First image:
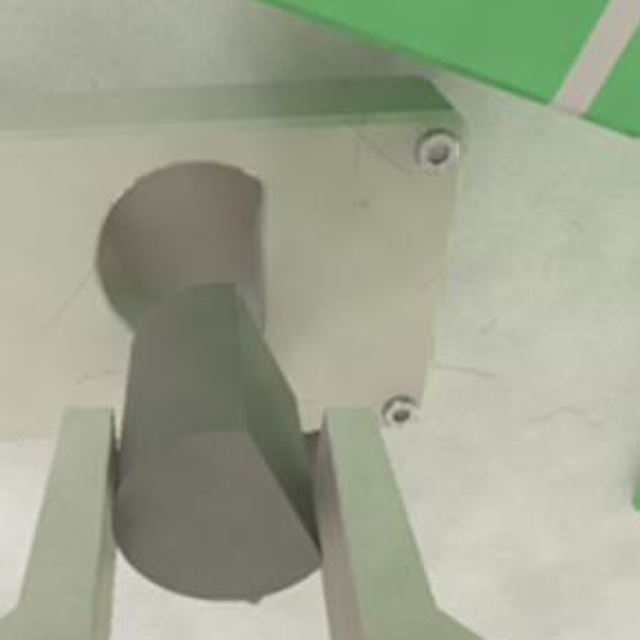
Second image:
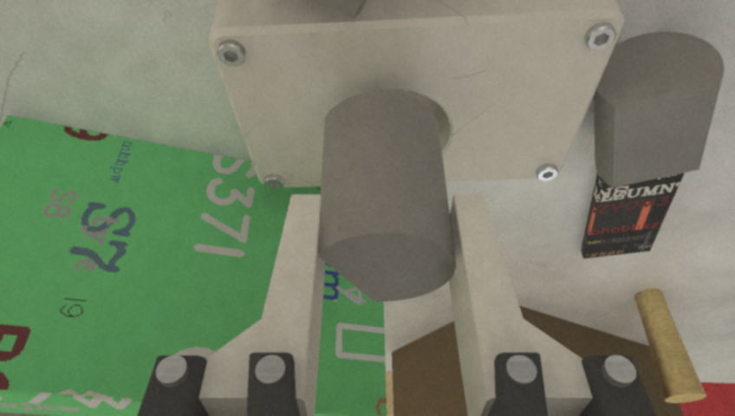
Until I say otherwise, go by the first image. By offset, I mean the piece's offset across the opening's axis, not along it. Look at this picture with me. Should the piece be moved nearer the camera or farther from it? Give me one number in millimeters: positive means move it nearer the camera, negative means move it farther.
+12.6 mm
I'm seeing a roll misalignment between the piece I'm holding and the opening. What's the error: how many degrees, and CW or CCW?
24.8° CCW
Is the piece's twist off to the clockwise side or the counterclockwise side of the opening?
counterclockwise
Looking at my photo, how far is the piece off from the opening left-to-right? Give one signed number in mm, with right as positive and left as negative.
+3.1 mm
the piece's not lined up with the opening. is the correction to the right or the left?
to the left
